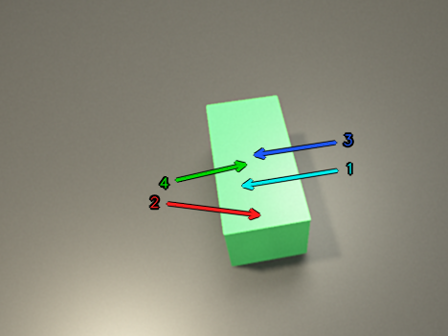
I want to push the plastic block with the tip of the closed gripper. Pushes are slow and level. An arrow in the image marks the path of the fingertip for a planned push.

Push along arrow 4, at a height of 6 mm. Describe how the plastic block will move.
It slides, and turns clockwise by about 35° (seen from above).
